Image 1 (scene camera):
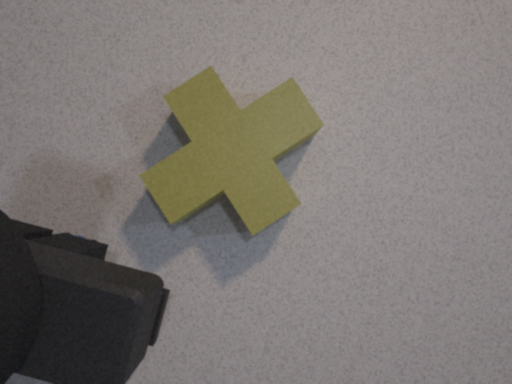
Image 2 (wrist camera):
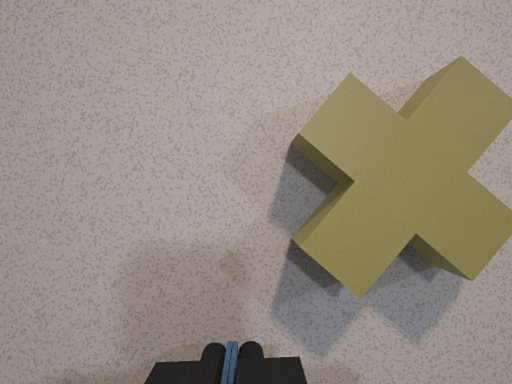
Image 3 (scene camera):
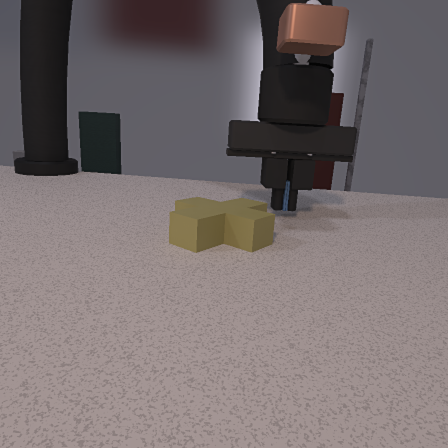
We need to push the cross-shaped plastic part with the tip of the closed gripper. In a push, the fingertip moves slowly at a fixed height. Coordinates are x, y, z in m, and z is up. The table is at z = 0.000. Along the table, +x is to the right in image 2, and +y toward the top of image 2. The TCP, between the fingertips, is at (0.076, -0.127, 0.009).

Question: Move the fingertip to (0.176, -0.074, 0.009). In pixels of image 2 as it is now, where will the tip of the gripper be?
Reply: (490, 227)

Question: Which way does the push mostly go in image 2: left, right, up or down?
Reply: right

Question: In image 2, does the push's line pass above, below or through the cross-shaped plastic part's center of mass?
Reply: Below it

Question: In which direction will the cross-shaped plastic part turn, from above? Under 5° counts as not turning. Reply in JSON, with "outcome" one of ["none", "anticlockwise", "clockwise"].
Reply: {"outcome": "anticlockwise"}
